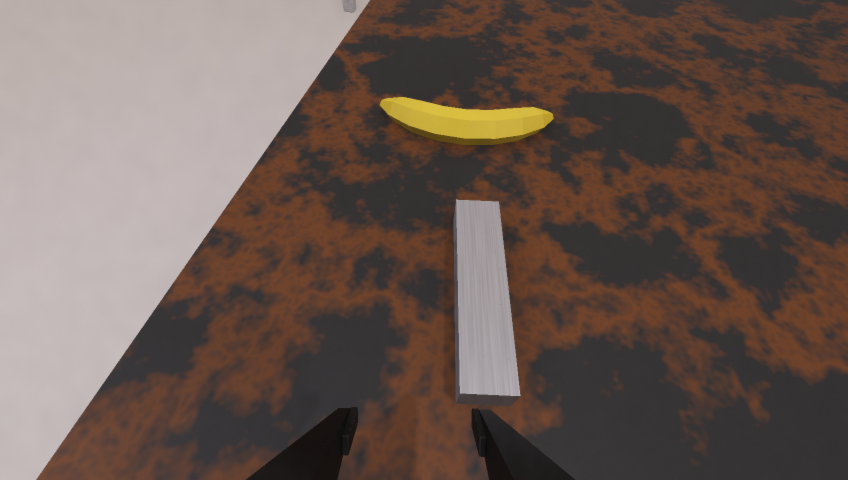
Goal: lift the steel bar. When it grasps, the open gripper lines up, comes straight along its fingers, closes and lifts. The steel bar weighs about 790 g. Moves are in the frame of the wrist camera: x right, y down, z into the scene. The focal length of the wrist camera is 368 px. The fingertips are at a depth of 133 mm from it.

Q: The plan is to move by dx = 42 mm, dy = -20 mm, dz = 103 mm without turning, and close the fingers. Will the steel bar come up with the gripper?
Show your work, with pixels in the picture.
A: Open fingertips: (451, 307) and (515, 308)
Their height above the table: 11 mm
Way in: clear.
The fingers overlap it by 19 mm from their tips.
Width at the pads: 31 mm
Once gripped, the pads press on it head-on.
Weight: about 790 g
Center of mass: (480, 289)
The pads can hold that.
Answer: Yes.
